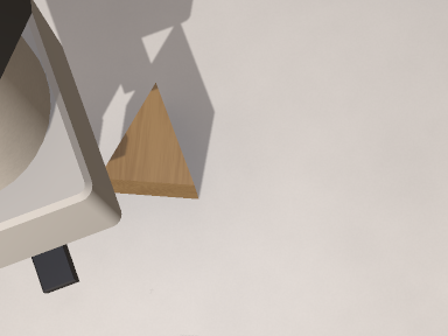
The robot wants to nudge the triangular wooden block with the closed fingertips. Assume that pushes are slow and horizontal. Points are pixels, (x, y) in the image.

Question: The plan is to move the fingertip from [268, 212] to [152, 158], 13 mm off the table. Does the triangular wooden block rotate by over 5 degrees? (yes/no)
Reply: yes
